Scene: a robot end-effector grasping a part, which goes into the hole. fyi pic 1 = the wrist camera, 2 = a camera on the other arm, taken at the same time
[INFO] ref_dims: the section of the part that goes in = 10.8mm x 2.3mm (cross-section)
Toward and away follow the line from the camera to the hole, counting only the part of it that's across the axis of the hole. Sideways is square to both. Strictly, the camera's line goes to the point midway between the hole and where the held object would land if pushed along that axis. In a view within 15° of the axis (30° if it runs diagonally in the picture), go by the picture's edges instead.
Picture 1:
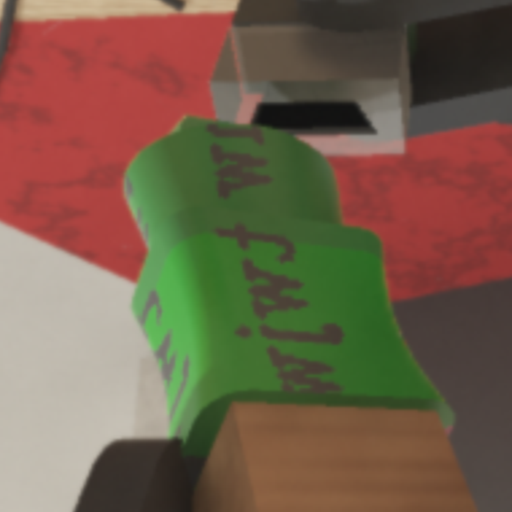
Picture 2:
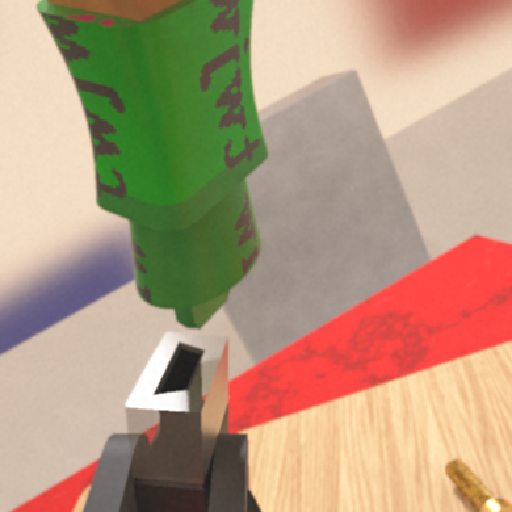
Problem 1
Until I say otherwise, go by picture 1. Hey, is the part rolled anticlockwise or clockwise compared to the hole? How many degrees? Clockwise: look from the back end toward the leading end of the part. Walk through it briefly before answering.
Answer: Across its leading end, its midline runs from (177, 120) to (255, 133)
Matched to the hole, that would run from (176, 135) to (256, 118)
So it's rolled about 26° clockwise
=> 26° clockwise
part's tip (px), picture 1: (217, 127)
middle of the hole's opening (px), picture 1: (309, 118)
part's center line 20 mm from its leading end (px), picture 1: (254, 255)
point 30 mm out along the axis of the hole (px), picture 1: (263, 322)
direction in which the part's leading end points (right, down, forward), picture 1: [-0.36, -0.58, 0.73]
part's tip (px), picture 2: (209, 312)
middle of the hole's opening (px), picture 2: (181, 367)
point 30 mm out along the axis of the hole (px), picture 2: (170, 139)
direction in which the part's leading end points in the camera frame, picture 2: [0.05, 0.71, 0.70]
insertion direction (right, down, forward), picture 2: [-0.02, 0.90, 0.43]
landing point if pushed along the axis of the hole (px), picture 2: (209, 339)
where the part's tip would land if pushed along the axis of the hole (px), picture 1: (225, 103)

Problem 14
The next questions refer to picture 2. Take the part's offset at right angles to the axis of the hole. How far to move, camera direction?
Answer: 7.5 mm toward the camera.

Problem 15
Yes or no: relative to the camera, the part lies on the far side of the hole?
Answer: Yes
